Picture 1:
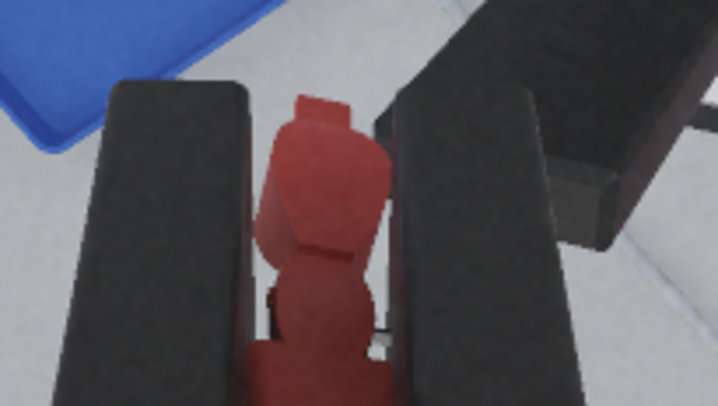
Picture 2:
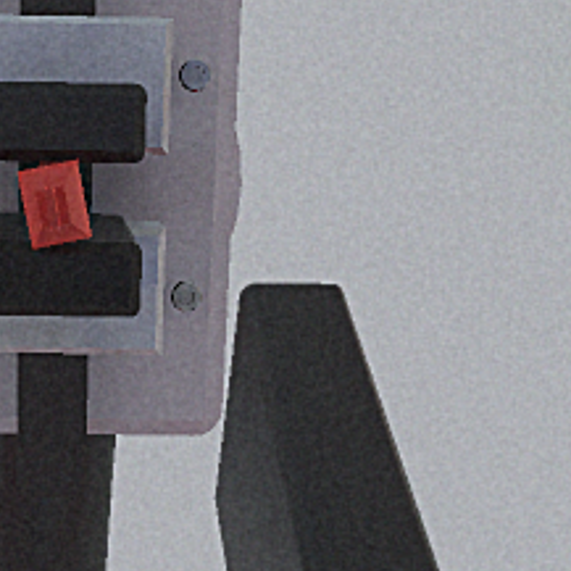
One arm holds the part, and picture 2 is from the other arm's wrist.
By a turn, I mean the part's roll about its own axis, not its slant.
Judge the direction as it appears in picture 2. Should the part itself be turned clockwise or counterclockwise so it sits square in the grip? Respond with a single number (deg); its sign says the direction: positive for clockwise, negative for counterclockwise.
12
